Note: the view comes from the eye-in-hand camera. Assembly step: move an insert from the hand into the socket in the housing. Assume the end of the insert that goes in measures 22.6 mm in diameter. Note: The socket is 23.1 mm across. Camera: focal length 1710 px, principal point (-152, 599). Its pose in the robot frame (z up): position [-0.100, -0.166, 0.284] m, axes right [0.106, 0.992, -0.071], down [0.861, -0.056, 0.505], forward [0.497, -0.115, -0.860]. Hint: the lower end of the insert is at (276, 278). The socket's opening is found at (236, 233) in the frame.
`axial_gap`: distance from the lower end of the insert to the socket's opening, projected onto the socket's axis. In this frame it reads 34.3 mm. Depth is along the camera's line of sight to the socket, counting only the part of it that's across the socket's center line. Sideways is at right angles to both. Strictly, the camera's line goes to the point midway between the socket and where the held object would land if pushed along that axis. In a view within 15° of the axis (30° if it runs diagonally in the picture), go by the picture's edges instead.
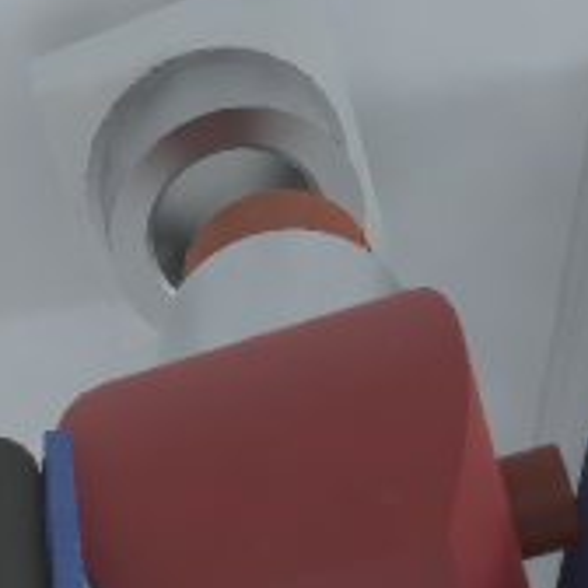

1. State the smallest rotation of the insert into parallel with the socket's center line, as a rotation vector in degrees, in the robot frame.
[-6, 1, 0]
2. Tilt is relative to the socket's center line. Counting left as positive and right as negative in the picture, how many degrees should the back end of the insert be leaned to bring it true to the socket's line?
-5°
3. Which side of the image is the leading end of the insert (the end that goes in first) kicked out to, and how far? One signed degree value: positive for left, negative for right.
-5°
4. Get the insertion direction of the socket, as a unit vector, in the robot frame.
[0.00, 0.00, -1.00]
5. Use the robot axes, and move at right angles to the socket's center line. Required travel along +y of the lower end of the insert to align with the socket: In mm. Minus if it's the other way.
-0.5
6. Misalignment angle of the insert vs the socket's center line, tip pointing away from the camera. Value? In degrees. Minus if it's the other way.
3
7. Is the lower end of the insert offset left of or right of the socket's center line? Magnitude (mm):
Right, 2.5 mm
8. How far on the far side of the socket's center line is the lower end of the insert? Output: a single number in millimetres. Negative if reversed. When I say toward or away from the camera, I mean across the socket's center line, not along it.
-5.1
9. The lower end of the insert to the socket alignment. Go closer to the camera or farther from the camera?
Farther
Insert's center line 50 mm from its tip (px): (296, 453)
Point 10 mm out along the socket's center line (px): (245, 257)
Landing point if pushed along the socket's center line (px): (240, 193)
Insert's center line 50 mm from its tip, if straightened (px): (352, 459)
